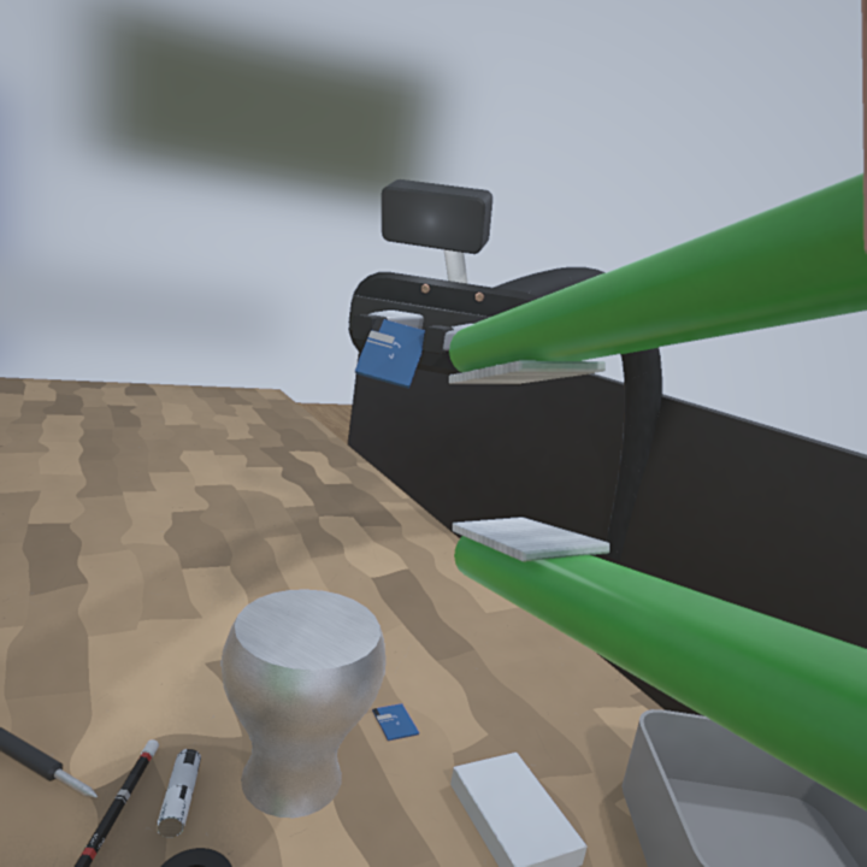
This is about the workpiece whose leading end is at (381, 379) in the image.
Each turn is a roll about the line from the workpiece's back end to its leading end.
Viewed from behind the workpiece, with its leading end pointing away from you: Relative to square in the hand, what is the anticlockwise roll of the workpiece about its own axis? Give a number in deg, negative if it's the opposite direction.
9
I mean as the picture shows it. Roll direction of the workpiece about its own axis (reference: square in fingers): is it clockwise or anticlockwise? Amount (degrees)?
9° clockwise
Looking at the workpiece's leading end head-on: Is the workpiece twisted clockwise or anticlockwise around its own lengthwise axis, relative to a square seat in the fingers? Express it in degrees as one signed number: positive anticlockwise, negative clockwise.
-9
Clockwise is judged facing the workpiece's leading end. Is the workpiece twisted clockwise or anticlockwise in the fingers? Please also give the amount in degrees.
9° clockwise
